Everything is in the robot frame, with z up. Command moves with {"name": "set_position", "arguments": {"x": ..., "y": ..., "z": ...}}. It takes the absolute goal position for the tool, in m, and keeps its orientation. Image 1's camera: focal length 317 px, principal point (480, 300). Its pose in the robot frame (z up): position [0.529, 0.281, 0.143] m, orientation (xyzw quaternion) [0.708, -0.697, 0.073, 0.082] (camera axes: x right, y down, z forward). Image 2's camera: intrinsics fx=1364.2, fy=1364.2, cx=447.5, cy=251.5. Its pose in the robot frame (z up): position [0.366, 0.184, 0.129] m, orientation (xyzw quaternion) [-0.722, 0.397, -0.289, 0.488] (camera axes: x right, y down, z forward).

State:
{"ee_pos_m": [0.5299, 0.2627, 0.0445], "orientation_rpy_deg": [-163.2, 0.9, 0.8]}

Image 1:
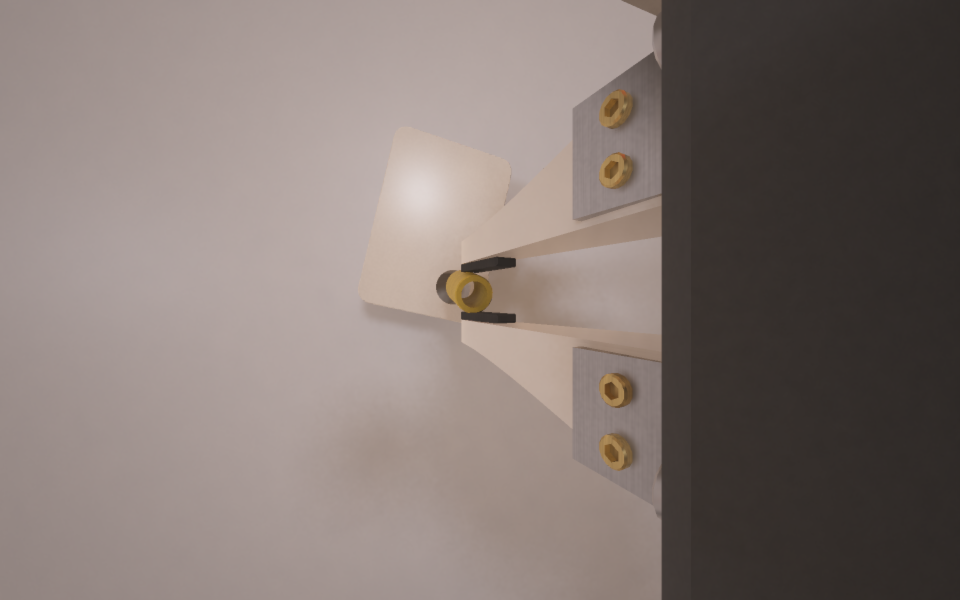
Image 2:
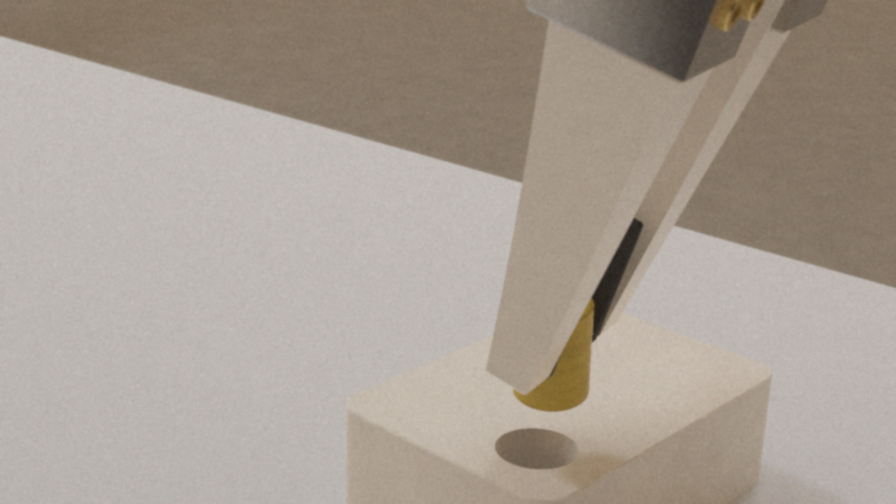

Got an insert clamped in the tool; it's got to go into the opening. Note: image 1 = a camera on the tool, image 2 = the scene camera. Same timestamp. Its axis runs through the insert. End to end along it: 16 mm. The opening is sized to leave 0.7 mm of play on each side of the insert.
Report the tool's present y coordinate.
0.2627 m

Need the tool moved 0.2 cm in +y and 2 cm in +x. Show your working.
Now at [0.5299, 0.2627, 0.0445]
Move by [0.0200, 0.0020, 0.0000]
x: 0.5299 + 0.0200 = 0.5499
y: 0.2627 + 0.0020 = 0.2647
z: 0.0445 + 0.0000 = 0.0445
Answer: {"name": "set_position", "arguments": {"x": 0.5499, "y": 0.2647, "z": 0.0445}}

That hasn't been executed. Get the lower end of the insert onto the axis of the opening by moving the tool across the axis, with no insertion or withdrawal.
{"name": "set_position", "arguments": {"x": 0.5299, "y": 0.2644, "z": 0.0445}}
